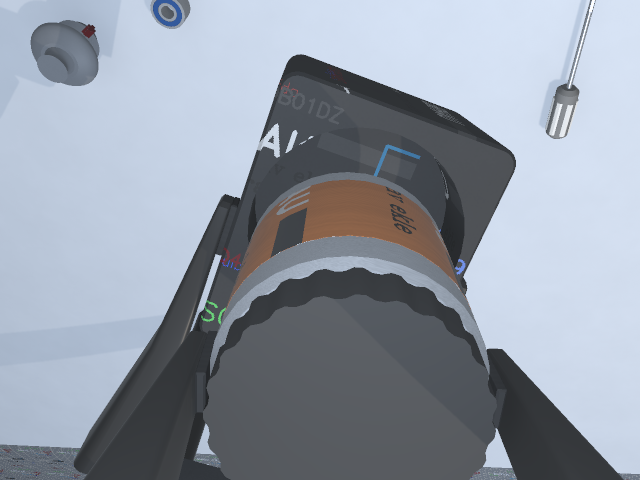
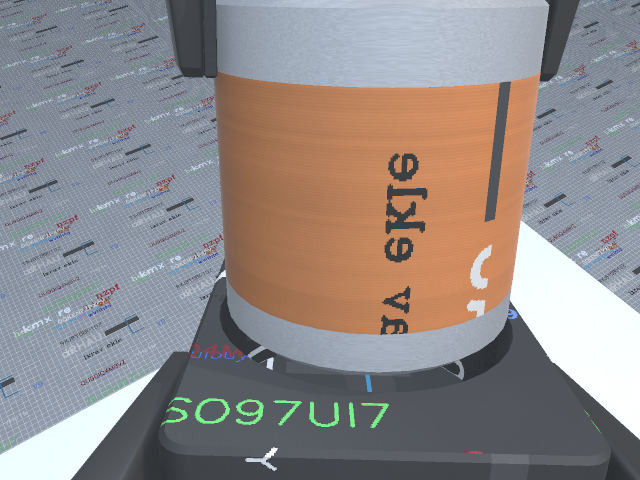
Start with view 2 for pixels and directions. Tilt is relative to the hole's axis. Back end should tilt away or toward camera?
away
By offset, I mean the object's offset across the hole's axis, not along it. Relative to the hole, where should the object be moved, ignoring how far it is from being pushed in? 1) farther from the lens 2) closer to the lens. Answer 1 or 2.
1
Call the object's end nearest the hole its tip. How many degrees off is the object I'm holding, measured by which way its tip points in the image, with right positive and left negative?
2°
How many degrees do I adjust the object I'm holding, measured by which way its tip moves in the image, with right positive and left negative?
-2°
